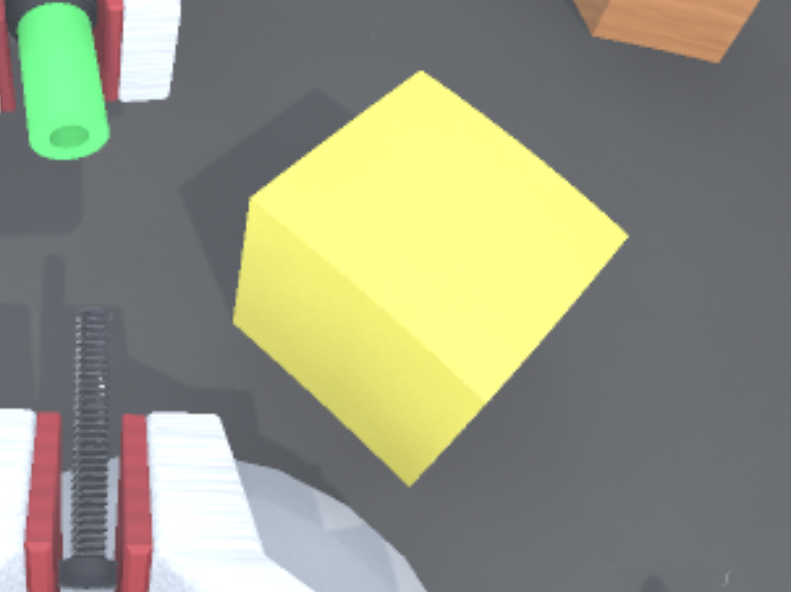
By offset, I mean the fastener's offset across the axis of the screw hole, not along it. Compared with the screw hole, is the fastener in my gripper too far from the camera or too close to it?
It's too close to the camera.
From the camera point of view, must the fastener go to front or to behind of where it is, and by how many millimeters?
To behind, 3.0 mm
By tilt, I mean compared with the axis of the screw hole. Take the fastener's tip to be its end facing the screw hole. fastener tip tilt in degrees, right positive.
8
